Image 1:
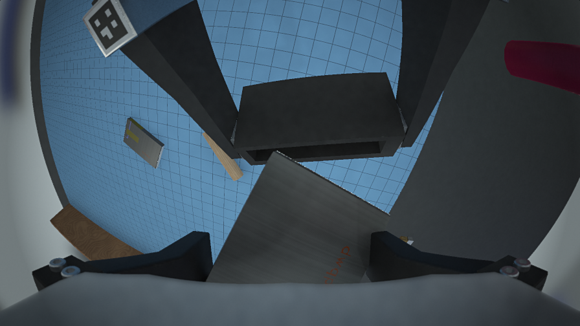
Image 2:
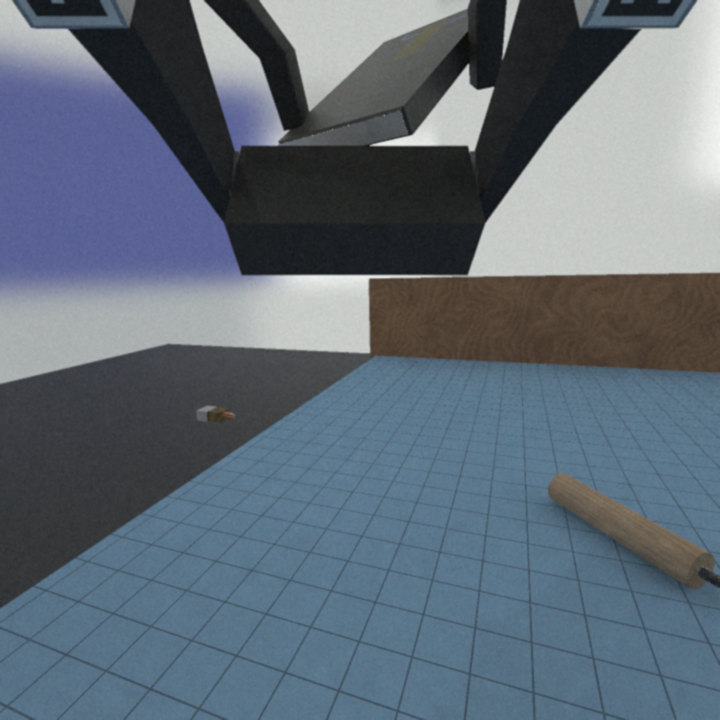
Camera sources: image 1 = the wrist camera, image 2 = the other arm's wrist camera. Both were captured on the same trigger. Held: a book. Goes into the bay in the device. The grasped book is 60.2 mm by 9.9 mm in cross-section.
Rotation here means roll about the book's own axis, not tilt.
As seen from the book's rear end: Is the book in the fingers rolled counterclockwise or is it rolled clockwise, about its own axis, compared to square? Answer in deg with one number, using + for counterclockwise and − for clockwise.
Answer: -14
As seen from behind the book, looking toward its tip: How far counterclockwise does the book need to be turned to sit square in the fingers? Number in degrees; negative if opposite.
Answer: +14
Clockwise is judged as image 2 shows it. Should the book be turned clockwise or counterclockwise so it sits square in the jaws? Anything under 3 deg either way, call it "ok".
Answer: clockwise
